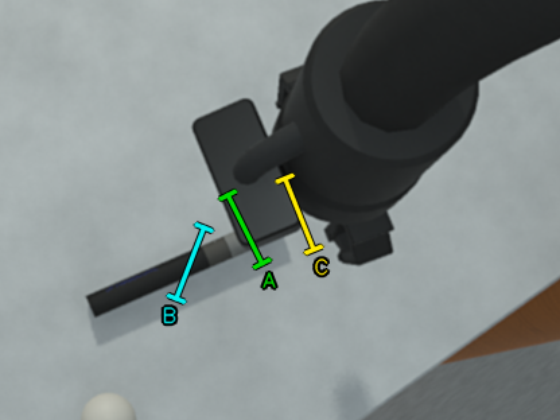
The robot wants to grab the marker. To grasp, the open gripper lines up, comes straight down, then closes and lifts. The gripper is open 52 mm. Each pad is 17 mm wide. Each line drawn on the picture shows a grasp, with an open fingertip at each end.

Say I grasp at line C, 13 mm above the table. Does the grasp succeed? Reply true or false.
false
